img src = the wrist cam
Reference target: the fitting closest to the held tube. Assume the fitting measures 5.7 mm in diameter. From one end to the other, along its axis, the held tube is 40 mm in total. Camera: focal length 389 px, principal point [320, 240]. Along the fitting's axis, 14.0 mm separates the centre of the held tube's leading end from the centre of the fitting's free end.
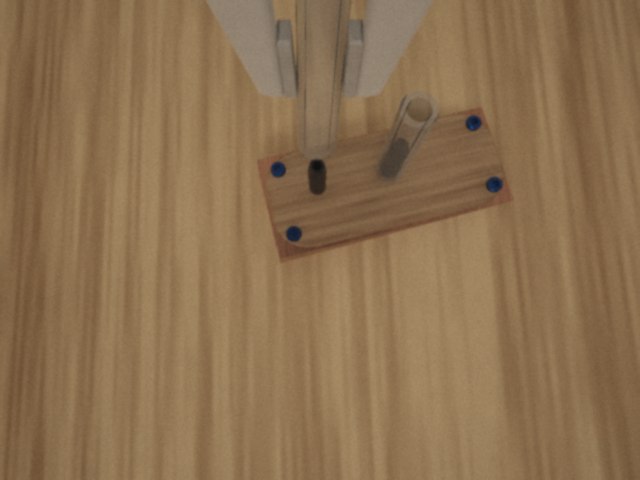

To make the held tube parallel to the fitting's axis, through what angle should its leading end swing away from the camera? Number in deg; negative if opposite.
19.3
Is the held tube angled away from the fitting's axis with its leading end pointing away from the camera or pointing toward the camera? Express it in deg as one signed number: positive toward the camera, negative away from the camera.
19.3
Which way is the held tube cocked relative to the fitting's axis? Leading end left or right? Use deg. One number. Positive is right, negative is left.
-2.7
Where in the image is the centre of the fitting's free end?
[317, 165]
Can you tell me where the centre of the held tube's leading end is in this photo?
[316, 145]
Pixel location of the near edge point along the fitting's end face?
[317, 173]
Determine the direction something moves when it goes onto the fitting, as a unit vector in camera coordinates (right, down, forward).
[0.00, 0.16, 0.99]
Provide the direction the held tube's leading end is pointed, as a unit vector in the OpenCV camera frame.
[-0.04, 0.48, 0.88]
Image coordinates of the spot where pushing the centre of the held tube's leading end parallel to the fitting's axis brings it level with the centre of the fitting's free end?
[317, 165]
